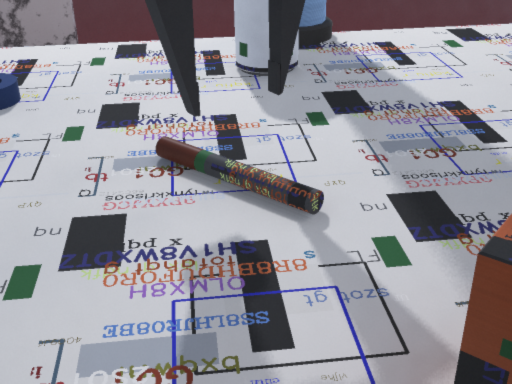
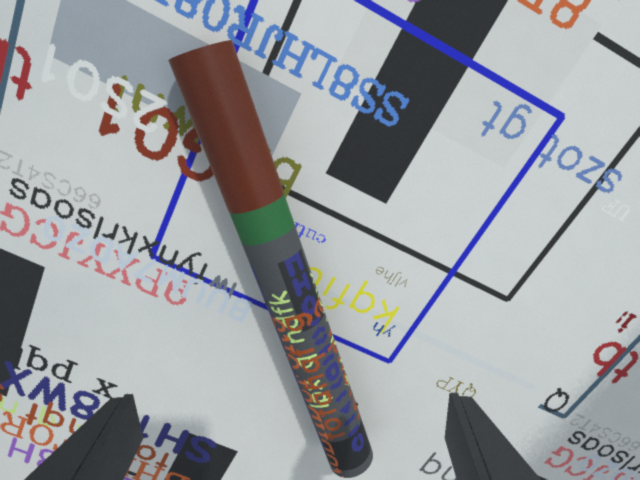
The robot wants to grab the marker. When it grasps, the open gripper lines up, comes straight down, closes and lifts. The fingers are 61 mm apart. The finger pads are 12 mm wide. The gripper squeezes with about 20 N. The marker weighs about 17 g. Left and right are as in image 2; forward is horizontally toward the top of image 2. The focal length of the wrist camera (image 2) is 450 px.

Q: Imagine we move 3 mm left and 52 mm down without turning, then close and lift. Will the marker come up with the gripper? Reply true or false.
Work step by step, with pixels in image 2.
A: Open fingertips: (195, 289) and (394, 286)
Their height above the table: 6 mm
Way in: clear.
The fingers overlap it by 10 mm from their tips.
Width at the pads: 19 mm
Once gripped, the pads press on it head-on.
Weight: about 17 g
Center of mass: (289, 291), 0 mm horizontally from the middle of where it's gripped
The pads can hold that.
Answer: true

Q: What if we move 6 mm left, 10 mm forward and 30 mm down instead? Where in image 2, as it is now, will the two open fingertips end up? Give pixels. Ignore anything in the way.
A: (155, 295) and (396, 293)

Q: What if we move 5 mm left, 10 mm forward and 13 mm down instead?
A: (132, 334) and (414, 332)

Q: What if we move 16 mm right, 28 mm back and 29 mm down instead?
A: (249, 416) and (466, 416)

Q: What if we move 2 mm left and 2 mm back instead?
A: (128, 421) and (433, 420)

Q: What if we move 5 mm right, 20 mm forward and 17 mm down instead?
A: (175, 284) and (459, 281)

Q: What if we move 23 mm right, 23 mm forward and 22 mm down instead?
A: (261, 263) and (538, 260)

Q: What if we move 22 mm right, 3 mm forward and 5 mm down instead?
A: (250, 387) and (550, 386)
